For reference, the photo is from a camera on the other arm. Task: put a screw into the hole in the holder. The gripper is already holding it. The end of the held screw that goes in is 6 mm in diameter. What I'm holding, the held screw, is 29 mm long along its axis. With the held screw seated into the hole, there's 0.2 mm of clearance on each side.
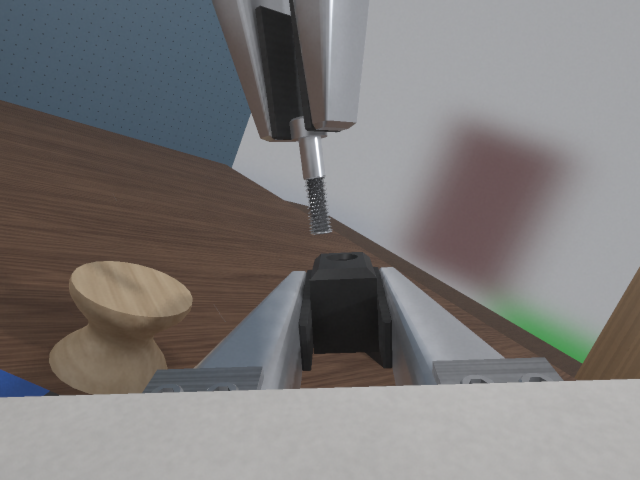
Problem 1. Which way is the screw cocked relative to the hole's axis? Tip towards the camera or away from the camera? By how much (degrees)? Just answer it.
towards, 4°

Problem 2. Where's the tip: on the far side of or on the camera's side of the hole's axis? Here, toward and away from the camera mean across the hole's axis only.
camera's side

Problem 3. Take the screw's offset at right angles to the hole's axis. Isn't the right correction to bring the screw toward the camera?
No
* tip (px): (321, 233)
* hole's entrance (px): (341, 257)
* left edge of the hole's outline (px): (330, 257)
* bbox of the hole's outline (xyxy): [330, 254, 353, 259]
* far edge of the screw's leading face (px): (321, 232)
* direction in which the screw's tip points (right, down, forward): [0.12, 0.99, 0.10]
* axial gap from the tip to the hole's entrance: 7.9 mm
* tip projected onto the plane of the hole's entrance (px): (323, 262)
